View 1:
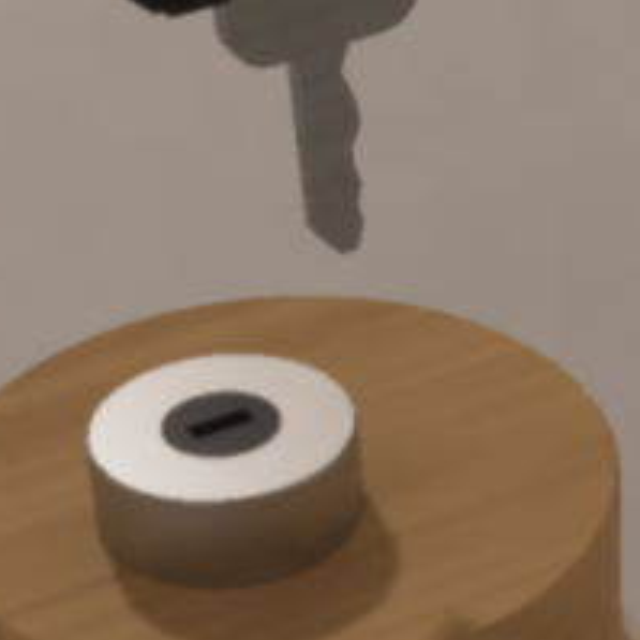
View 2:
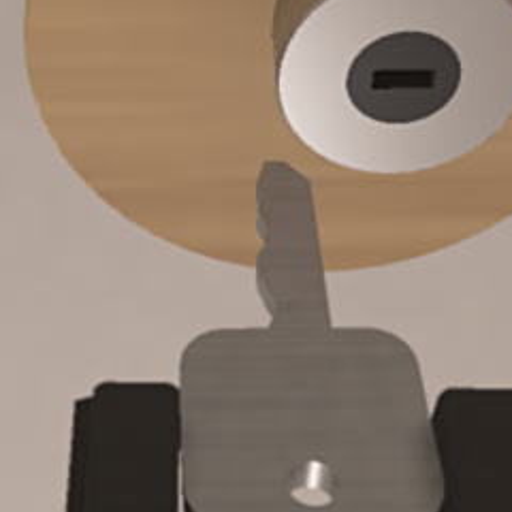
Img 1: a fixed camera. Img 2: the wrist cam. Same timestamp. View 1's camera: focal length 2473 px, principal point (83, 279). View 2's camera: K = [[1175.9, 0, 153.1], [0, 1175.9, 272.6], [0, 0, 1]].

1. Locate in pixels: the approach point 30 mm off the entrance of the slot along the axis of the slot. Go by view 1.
(193, 166)
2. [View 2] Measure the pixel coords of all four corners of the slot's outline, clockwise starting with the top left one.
(373, 69), (436, 68), (433, 88), (370, 89)
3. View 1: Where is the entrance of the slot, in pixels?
(220, 424)
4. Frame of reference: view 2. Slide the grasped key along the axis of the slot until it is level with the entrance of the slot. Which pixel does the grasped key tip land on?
(267, 72)
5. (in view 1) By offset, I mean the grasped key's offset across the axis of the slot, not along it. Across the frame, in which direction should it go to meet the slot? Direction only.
left
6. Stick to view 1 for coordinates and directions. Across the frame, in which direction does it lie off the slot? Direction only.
right
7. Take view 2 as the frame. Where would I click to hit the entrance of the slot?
(403, 79)
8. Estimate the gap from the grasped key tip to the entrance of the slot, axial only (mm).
17 mm
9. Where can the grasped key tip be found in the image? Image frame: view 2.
(273, 170)
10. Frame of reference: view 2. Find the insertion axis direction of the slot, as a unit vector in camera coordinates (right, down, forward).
[0.03, -0.72, 0.70]
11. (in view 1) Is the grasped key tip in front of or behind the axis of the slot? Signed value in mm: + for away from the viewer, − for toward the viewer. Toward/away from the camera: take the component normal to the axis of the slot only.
+5
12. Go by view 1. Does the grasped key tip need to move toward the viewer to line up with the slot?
yes
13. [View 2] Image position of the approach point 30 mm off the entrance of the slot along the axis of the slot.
(439, 270)
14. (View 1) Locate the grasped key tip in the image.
(344, 246)
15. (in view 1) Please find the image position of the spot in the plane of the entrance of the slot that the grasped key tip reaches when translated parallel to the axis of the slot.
(354, 386)
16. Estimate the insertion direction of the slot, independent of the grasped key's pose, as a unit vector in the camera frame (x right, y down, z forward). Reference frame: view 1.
[0.11, 0.87, 0.48]
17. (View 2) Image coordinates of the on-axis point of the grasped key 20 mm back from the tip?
(290, 315)
